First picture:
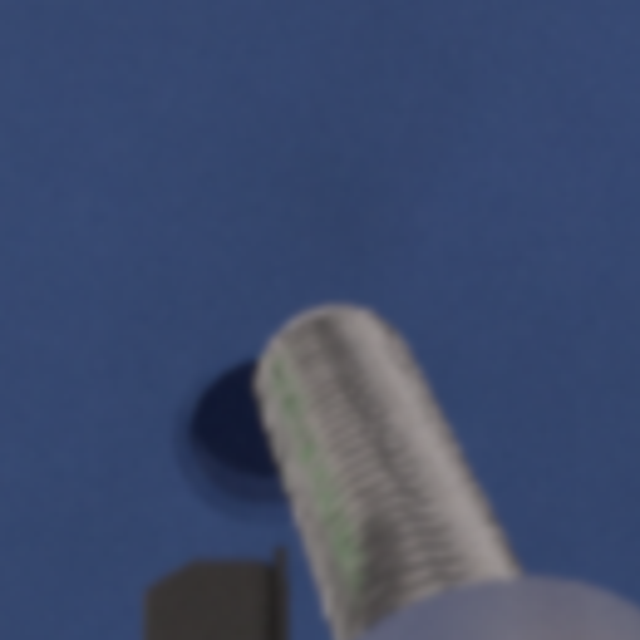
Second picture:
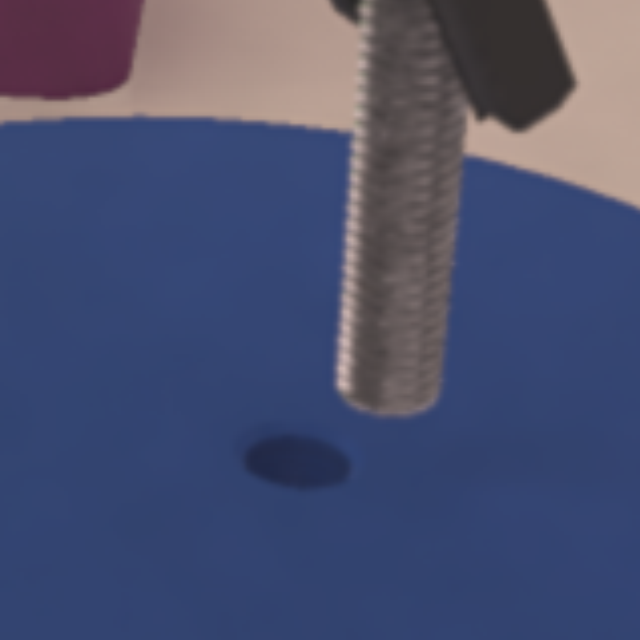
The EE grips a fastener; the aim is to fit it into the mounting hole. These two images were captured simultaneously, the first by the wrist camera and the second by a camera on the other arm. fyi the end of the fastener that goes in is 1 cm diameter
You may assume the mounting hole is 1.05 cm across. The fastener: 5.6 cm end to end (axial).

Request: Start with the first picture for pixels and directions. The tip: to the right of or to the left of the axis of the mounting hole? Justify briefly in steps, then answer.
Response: Tip at (333, 375), mounting hole at (267, 437)
Gap along the axis ≈ 8.3 mm
Pushed straight in, it lands at (326, 340)
Its miss has a component of 72.7 px to the right
Scale that way ≈ 14.84 px/mm
Offset = 72.7 / 14.84 = 4.9 mm
Answer: Right

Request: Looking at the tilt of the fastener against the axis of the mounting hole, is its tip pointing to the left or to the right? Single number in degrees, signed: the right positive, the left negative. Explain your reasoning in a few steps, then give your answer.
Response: Tip at (333, 375)
30 mm back along its center line: (424, 594)
If it were straight, that would be at (369, 543)
The difference has a component of 47.4 px to the right
At about 20.02 px/mm, that's 47.4 / 20.02 = 2.4 mm
Its back end leans asin(2.4 / 30) = 5° that way, so its tip points to the left
Answer: -5

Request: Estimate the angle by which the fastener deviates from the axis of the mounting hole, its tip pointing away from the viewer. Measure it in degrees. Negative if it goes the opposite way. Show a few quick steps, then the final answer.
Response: If it were straight, the fastener would be seen about 17° from end-on
It's seen about 24° from end-on
Its back end leans 24 - 17 = 7° away from the viewer, so its tip points toward the viewer
Answer: -7

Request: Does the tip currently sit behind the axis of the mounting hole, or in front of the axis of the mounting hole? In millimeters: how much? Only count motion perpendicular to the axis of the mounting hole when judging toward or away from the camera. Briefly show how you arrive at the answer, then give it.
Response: The first picture: tip at (333, 375), mounting hole at (267, 437)
The second picture: tip at (388, 388), mounting hole at (298, 453)
Let g be the gap along the axis, d the offset away from the first picture's camera, and s the offset to the right in the first picture
s ≈ 4.9 mm
In the first picture it looks -3.5 mm out along the axis: 0.31 g + 0.95 d - 0.05 s = -3.5
In the second picture it looks 7.0 mm out along the axis: 0.86 g - 0.31 d - 0.41 s = 7.0
Solving: g = 8.3 mm, d = -6.1 mm
Answer: In front, 6.1 mm
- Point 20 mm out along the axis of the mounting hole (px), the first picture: (277, 541)
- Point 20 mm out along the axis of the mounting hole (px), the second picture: (317, 269)
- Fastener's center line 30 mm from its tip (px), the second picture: (411, 108)
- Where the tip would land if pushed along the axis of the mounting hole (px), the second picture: (379, 462)

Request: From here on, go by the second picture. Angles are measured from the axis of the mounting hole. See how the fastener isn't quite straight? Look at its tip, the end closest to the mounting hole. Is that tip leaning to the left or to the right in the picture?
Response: Right
